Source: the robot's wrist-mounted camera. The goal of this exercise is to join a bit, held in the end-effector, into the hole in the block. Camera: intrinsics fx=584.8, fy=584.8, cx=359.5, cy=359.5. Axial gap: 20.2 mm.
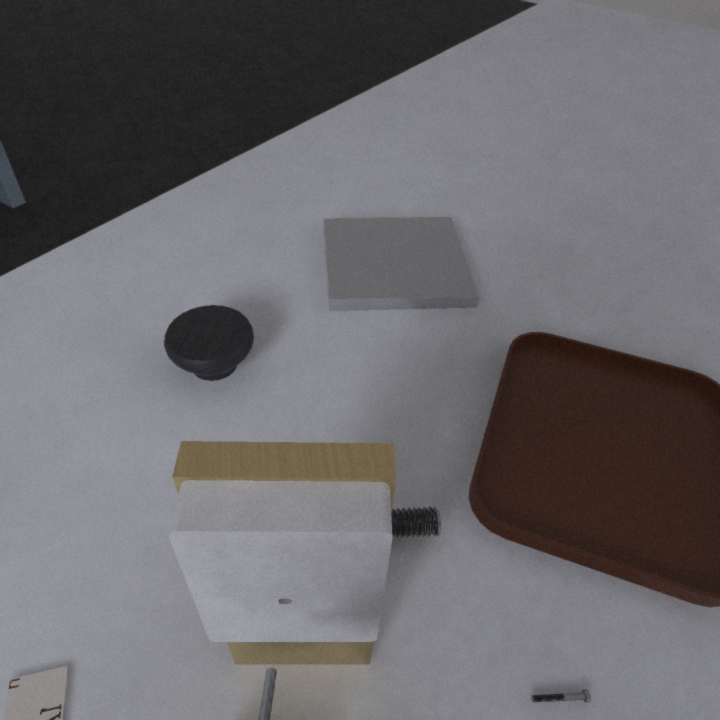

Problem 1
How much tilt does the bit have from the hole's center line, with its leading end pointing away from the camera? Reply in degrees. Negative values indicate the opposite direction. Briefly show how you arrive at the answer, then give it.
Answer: If it were straight, the bit would be seen about 73° from end-on
It's seen about 44° from end-on
Its tail end leans 73 - 44 = 29° toward the camera, so its leading end points away from the camera
Answer: +29
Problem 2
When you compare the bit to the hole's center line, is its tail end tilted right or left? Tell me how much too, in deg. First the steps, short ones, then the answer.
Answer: Leading end at (271, 671)
10 mm back along its center line: (267, 699)
If it were straight, that would be at (268, 710)
The difference has a component of 1.9 px left
At about 3.64 px/mm, that's 1.9 / 3.64 = 0.5 mm
Its tail end leans asin(0.5 / 10) = 3° that way, so its leading end points right
Answer: 3 degrees left
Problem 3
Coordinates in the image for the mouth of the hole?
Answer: (285, 601)
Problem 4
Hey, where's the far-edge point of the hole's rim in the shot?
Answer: (284, 604)
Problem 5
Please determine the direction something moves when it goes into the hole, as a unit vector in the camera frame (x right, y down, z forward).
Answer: [-0.01, -0.71, 0.71]
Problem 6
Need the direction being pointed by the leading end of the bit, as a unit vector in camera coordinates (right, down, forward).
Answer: [-0.02, -0.27, 0.96]
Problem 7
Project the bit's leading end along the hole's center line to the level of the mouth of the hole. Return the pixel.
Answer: (277, 601)
